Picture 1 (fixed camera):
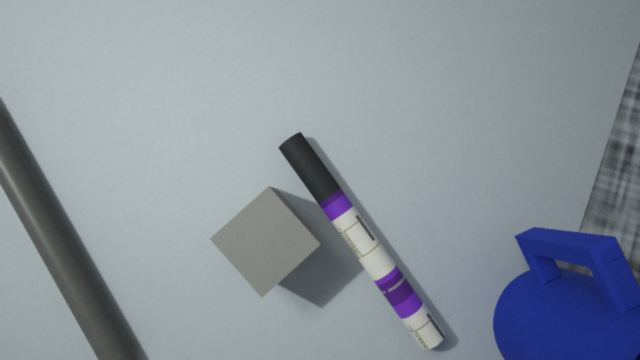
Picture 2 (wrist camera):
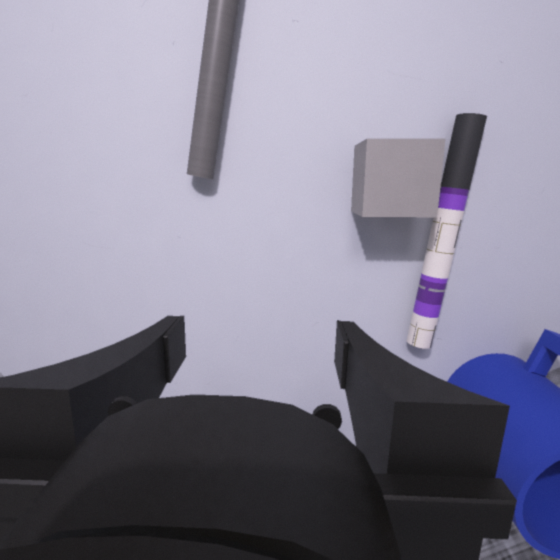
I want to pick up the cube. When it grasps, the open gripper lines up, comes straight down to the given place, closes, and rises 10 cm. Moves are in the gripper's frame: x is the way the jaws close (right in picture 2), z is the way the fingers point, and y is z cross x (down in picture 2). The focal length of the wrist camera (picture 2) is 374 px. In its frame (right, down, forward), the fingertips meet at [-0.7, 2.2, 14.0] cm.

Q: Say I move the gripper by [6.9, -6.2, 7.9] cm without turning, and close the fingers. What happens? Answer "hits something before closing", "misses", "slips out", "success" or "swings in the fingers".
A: success

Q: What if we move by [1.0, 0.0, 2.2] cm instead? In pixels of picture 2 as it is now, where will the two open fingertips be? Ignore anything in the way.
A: [222, 316] and [352, 320]

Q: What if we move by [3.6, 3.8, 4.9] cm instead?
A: [281, 367] and [388, 370]
